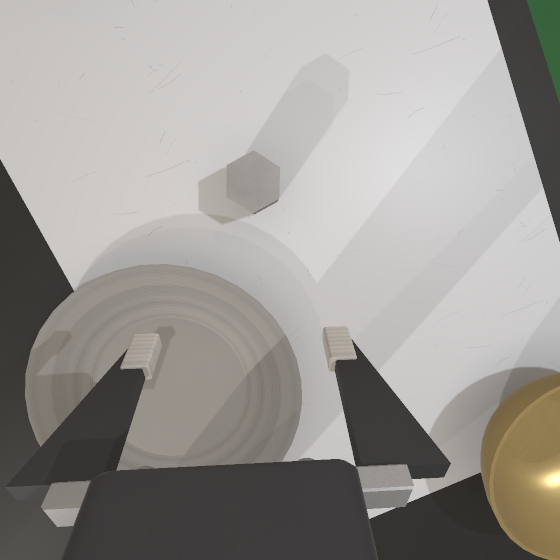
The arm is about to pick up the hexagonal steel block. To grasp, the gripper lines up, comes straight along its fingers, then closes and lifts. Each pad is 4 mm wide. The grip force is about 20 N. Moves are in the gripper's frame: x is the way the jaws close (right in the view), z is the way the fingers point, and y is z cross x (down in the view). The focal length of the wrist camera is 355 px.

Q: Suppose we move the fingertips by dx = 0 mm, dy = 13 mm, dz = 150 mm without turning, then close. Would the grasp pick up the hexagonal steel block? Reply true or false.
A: false

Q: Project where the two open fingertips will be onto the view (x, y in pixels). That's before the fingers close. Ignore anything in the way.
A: (210, 209) and (292, 207)
